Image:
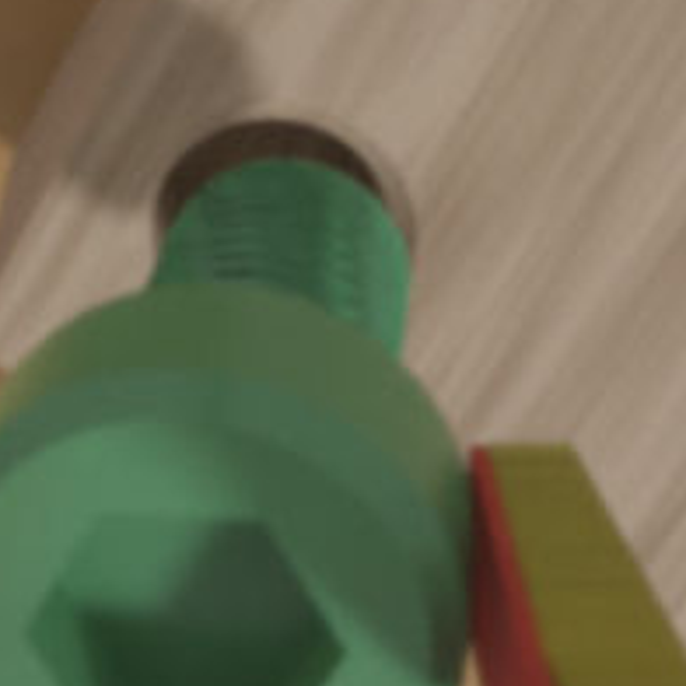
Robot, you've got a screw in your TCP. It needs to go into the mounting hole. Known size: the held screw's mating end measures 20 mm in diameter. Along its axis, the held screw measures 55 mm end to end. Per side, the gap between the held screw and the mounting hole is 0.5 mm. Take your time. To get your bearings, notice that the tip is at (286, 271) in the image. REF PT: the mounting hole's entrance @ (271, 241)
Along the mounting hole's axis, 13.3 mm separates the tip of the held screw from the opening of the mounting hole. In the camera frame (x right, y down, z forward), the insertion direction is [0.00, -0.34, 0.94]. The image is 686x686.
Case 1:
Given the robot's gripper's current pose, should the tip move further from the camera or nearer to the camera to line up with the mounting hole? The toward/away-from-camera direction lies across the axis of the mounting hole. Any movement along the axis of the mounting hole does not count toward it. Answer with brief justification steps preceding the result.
Tip at (286, 271), mounting hole at (271, 241)
Gap along the axis ≈ 13.3 mm
Pushed straight in, it lands at (281, 213)
Its miss has a component of 26.7 px nearer to the camera
Scale that way ≈ 10.94 px/mm
Offset = 26.7 / 10.94 = 2.4 mm
=> Further

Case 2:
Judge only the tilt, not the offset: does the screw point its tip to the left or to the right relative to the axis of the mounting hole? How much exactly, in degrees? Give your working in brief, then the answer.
Tip at (286, 271)
50 mm back along its center line: (197, 593)
If it were straight, that would be at (318, 598)
The difference has a component of 120.5 px to the left
At about 17.58 px/mm, that's 120.5 / 17.58 = 6.9 mm
Its tail end leans asin(6.9 / 50) = 8° that way, so its tip points to the right
=> Right, 8 degrees

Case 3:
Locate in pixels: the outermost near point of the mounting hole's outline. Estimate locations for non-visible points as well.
(260, 125)

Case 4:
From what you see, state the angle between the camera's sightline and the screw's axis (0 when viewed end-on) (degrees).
22 degrees

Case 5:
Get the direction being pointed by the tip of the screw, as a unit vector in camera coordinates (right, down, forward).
[0.14, -0.33, 0.93]

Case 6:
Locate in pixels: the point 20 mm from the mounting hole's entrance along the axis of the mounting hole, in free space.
(278, 334)
